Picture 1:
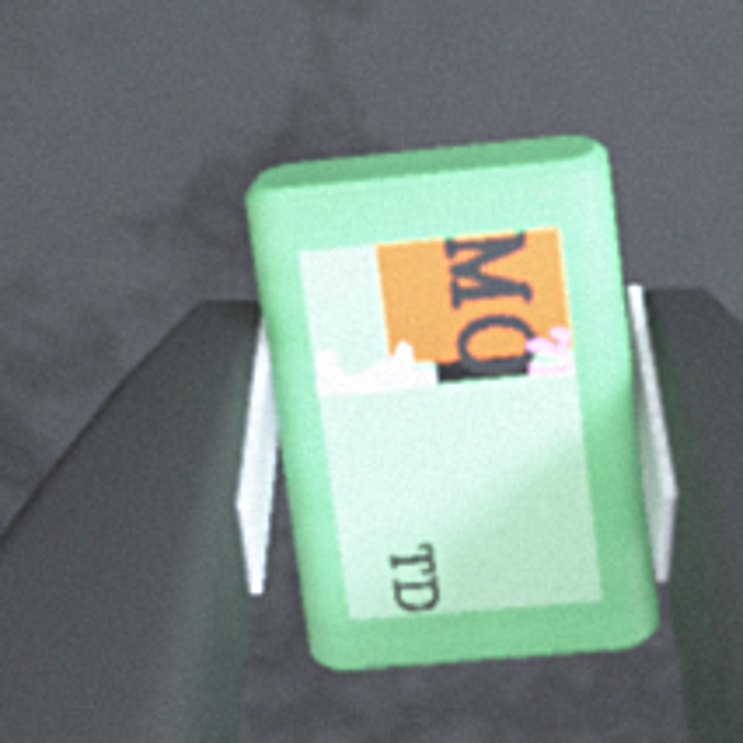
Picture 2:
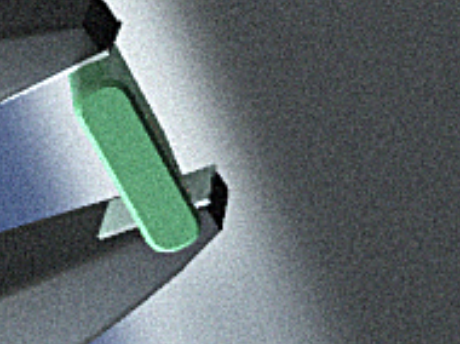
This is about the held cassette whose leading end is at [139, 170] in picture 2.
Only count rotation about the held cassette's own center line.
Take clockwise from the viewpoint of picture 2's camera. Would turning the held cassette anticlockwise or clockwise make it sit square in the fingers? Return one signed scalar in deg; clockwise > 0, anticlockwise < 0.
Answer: -4
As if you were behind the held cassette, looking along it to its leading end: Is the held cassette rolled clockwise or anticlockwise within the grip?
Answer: anticlockwise
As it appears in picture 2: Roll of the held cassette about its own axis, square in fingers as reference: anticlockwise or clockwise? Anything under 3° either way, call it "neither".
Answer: clockwise
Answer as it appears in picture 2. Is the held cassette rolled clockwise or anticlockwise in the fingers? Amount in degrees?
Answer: 4° clockwise
